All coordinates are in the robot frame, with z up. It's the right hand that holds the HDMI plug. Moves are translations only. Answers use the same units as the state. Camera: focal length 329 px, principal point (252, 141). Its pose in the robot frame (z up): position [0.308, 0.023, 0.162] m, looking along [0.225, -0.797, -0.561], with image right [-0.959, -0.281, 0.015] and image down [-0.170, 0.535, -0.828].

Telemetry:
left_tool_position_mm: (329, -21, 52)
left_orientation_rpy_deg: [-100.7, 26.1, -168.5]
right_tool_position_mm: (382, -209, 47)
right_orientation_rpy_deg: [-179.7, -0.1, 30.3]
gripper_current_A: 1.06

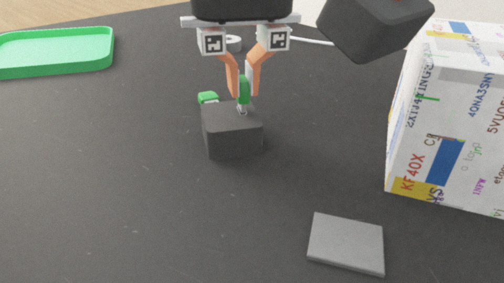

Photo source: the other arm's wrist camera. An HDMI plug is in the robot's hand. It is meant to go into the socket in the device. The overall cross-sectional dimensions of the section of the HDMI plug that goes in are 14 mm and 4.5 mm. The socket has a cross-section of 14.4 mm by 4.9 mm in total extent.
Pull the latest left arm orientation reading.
[-100.7, 26.1, -168.5]
